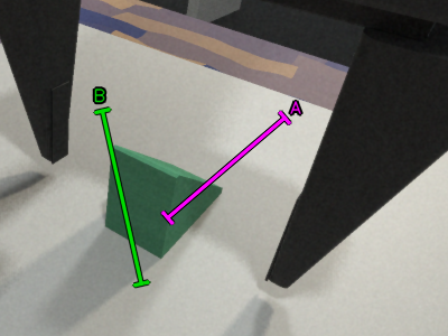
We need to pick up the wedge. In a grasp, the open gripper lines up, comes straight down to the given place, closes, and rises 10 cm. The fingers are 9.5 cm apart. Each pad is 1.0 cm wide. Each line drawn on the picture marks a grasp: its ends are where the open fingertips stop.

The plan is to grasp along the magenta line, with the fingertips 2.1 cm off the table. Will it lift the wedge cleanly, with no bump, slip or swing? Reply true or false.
false
